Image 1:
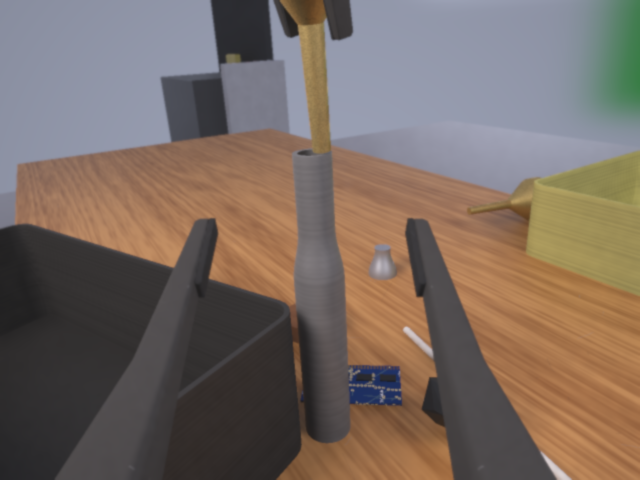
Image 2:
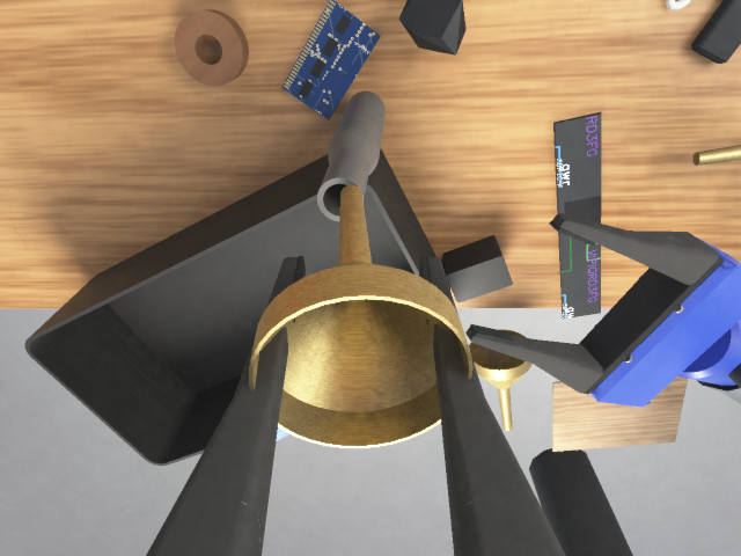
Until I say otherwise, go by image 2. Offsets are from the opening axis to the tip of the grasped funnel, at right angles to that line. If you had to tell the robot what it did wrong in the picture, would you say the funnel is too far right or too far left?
I'd say it's too far right.
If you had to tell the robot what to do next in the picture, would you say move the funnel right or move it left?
I'd say move it left.
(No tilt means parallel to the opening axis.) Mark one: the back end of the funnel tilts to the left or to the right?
right
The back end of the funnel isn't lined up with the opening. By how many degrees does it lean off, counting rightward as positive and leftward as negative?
+7.7°
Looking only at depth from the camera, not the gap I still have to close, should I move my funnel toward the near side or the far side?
Toward the far side.
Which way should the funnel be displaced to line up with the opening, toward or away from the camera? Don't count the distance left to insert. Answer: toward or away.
away
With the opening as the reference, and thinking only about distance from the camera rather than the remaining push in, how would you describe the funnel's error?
Closer to the camera than the target
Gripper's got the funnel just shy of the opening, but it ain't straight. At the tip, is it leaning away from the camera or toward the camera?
Toward
